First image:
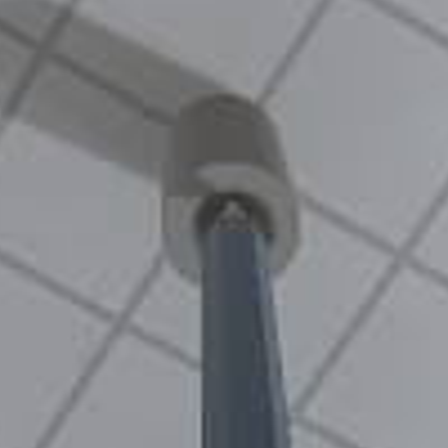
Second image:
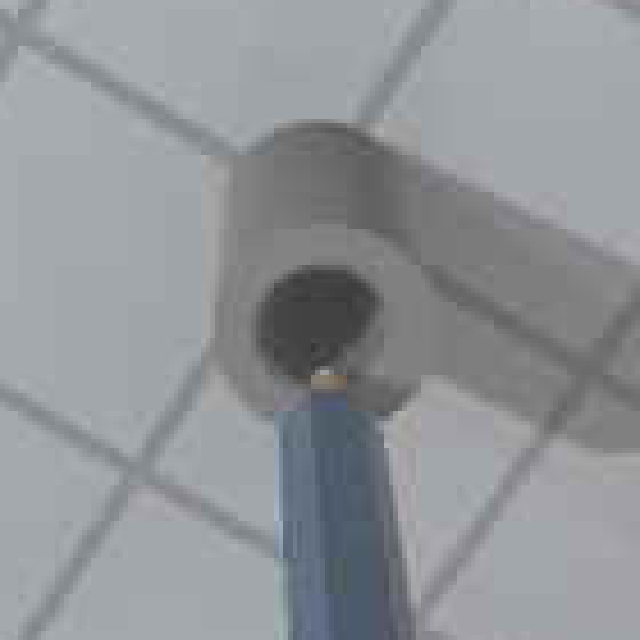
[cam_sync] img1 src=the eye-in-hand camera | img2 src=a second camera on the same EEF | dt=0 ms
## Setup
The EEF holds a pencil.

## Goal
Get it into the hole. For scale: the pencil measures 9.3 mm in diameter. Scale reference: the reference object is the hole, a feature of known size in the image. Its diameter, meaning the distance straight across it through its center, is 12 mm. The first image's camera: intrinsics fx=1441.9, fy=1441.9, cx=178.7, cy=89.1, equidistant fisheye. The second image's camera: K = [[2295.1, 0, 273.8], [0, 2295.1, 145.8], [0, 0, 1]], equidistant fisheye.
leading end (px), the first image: [231, 205]
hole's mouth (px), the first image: [231, 229]
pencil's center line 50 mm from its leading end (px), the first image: [240, 344]
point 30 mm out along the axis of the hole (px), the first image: [238, 304]
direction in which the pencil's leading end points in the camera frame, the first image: [0.01, -0.26, 0.97]
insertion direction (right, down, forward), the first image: [0.00, -0.24, 0.97]
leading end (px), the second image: [324, 372]
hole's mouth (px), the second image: [325, 331]
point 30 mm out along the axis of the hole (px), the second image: [333, 446]
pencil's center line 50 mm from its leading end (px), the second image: [347, 583]
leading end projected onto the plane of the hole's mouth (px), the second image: [324, 371]
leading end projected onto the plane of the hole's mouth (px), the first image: [231, 204]

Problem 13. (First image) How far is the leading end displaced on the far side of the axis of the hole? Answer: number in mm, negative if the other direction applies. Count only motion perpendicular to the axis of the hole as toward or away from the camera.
-4.0

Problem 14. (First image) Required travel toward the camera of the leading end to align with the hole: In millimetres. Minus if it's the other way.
-4.0

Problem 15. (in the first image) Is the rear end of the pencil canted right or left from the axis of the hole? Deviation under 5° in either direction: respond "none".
none
